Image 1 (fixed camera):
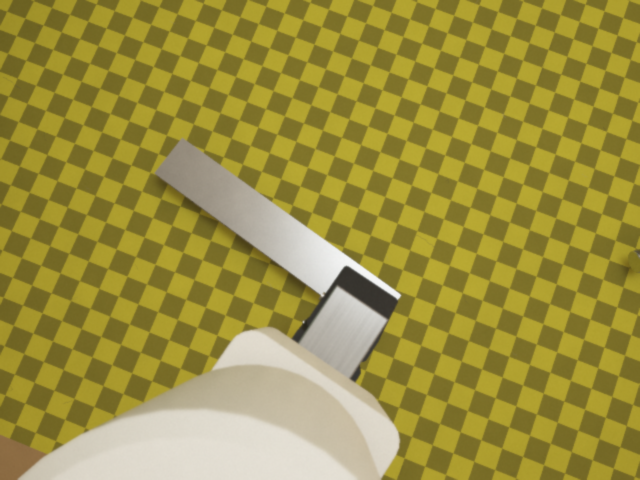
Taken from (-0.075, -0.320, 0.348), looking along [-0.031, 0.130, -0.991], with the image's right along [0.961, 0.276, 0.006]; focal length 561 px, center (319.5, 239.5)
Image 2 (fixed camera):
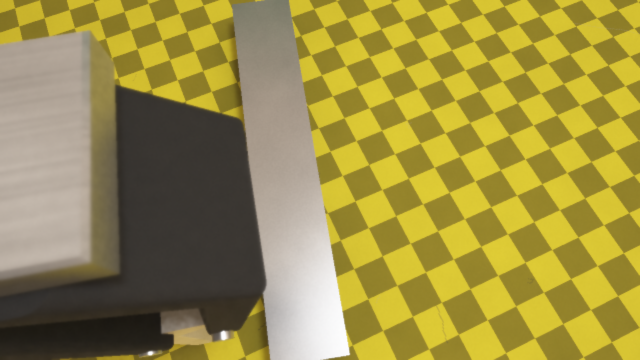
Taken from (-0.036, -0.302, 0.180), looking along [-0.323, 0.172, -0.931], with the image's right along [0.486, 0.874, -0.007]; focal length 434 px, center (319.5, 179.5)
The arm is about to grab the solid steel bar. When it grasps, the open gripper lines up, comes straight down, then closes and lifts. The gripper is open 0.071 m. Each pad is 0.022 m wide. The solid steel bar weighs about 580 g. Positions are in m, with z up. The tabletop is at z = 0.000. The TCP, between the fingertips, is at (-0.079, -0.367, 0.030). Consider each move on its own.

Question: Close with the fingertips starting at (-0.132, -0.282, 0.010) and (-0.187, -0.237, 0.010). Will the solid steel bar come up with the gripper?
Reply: No.

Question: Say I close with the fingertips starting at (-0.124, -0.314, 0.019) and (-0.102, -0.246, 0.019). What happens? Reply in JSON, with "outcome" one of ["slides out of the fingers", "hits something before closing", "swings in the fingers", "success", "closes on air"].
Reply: {"outcome": "closes on air"}

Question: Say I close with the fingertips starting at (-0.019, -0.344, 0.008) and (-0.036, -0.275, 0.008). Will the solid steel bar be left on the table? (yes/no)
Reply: yes

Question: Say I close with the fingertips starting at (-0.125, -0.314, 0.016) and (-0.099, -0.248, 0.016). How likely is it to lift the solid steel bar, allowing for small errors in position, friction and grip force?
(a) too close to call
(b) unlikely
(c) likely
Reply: a
